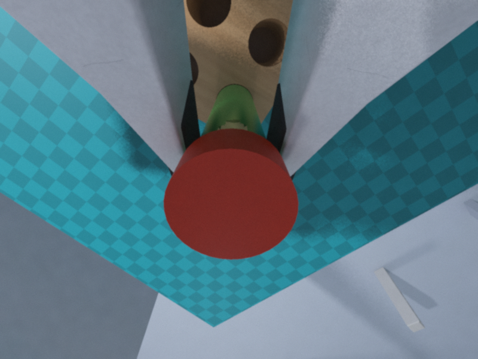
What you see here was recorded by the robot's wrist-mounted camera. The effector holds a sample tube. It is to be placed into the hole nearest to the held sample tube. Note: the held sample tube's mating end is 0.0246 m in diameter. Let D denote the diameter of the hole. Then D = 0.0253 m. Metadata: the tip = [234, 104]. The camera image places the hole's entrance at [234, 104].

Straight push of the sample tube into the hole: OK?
Yes. It's lined up and straight, so guide it straight in.

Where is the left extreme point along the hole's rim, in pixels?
[215, 104]

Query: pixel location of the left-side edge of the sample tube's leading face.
[217, 104]

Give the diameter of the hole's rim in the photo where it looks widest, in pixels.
39 px

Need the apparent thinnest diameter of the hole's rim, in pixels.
38 px

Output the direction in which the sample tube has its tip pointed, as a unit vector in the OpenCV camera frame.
[0.01, -0.47, 0.88]

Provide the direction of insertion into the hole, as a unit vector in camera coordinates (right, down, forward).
[0.02, -0.46, 0.89]

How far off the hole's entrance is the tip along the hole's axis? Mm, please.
Can't tell exactly from nearly end-on: about 0 to 6 mm. A side view would help.

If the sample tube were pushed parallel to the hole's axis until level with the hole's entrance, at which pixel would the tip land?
[234, 104]
